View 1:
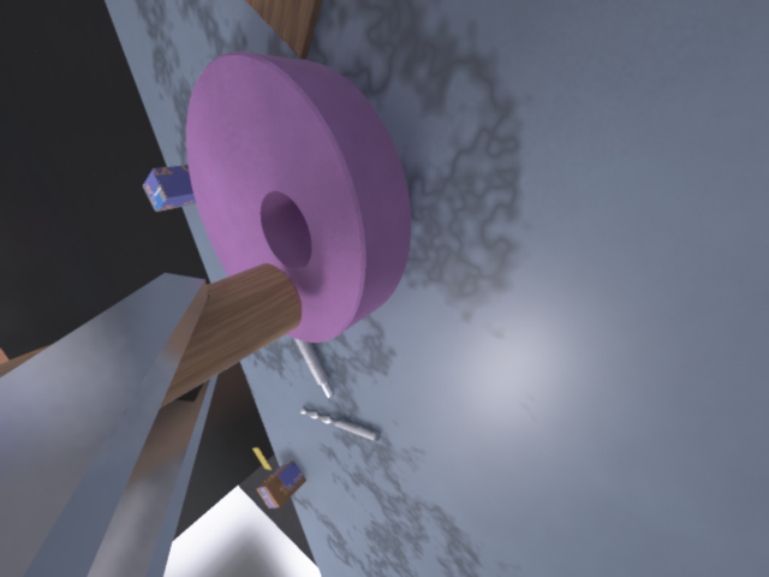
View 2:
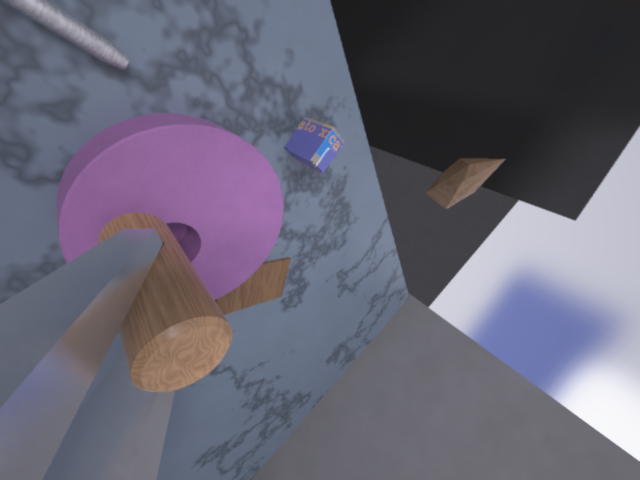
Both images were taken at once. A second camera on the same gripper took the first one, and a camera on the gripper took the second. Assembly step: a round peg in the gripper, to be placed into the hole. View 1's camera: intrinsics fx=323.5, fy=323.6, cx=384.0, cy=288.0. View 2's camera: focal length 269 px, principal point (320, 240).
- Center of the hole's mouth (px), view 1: (284, 232)
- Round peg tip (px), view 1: (282, 295)
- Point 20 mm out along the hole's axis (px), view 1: (238, 246)
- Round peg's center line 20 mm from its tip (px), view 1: (235, 317)
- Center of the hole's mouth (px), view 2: (171, 248)
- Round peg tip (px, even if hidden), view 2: (136, 238)
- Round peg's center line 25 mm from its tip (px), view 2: (148, 267)
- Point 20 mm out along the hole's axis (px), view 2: (183, 267)
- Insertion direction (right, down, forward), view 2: [-0.63, -0.48, 0.61]
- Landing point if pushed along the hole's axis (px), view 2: (131, 228)
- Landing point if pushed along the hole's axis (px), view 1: (302, 285)
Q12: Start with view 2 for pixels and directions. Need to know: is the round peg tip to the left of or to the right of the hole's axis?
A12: Left
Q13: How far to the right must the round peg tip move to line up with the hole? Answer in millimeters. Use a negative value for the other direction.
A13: 12.0
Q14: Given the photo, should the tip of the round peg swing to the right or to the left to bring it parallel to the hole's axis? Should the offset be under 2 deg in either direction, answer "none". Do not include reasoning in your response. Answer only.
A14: none
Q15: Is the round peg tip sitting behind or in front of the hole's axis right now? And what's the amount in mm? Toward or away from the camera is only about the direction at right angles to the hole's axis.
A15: 19.6 mm in front
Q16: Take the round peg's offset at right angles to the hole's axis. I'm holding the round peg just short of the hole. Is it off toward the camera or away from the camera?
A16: It's off toward the camera.
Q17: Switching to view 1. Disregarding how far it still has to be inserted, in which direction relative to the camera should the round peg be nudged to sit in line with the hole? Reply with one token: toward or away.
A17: toward
